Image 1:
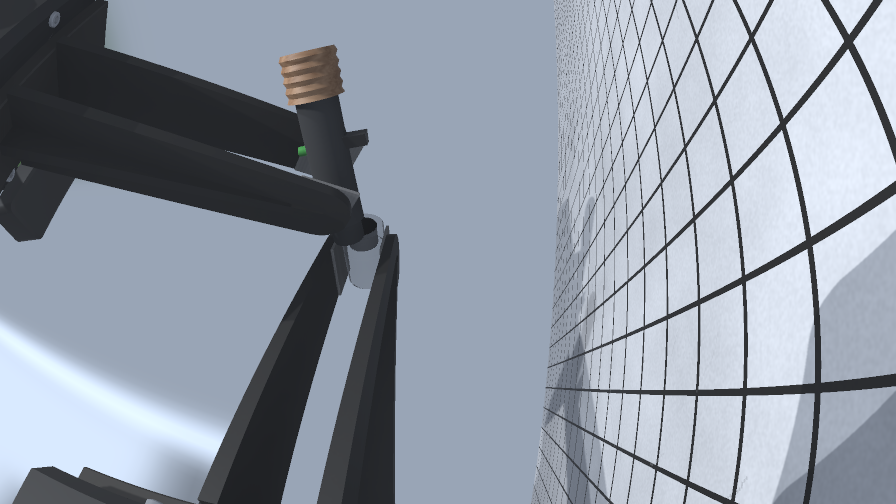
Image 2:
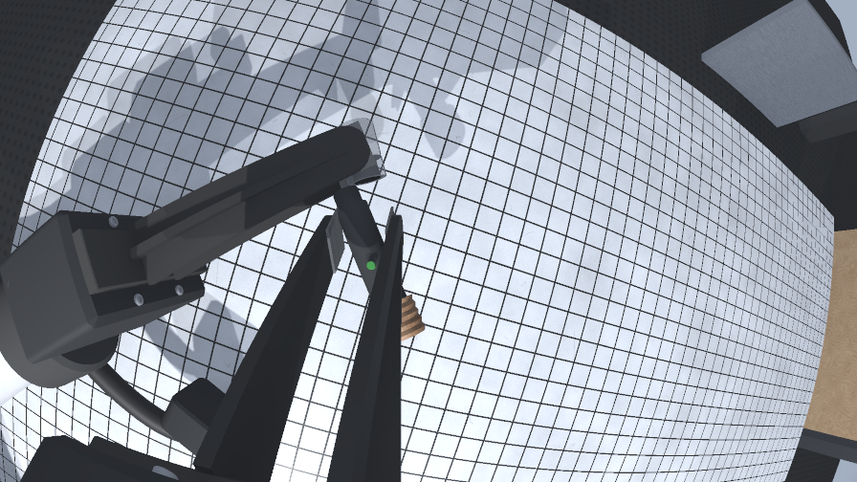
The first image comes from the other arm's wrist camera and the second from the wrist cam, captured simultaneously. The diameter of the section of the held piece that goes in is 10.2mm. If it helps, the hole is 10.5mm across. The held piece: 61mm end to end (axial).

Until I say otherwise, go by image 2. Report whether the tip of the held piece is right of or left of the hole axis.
Left
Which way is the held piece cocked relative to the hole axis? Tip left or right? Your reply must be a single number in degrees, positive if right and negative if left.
-8
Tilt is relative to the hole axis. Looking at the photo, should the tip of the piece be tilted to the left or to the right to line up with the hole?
To the right.
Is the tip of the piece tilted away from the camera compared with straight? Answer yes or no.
yes
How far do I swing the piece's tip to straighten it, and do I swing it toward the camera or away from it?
8°, toward the camera
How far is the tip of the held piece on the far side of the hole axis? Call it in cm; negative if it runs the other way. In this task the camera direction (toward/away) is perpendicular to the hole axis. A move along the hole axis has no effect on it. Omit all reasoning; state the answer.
-0.13
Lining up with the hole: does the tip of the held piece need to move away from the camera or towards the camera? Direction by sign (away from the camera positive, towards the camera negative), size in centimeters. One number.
0.13
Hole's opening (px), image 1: (361, 226)
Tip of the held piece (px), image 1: (349, 238)
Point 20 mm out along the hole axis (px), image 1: (354, 175)
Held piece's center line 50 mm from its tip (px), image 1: (314, 86)
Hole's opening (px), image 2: (367, 180)
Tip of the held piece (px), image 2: (344, 191)
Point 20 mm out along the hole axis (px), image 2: (380, 229)
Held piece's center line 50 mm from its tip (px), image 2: (394, 310)
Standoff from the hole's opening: 0.21 cm
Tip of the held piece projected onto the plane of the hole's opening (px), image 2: (343, 186)
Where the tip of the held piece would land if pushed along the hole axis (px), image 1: (350, 243)
